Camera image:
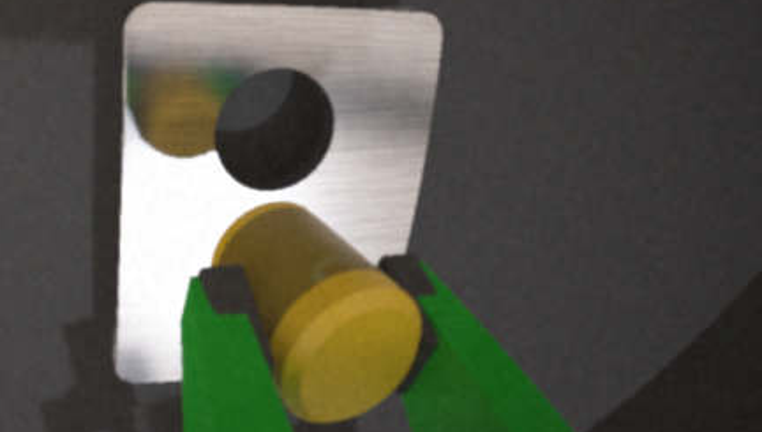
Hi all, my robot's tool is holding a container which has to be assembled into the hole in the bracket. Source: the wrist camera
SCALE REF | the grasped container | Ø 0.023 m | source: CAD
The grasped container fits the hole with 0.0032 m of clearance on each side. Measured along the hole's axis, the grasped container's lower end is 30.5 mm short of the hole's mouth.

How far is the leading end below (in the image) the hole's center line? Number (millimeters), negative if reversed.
13.2
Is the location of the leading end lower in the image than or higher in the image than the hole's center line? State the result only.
lower
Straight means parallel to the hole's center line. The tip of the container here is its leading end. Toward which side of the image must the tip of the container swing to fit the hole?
Right
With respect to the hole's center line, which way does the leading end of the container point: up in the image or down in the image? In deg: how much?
3° down
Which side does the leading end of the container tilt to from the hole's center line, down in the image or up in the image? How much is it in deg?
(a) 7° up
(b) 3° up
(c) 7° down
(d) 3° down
d
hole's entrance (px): (276, 132)
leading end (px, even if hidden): (264, 254)
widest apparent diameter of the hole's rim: 130 px
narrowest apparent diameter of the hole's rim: 114 px
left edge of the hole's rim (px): (214, 132)
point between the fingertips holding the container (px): (304, 287)
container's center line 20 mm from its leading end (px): (312, 309)
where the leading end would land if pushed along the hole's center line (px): (221, 187)
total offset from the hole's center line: 17.5 mm
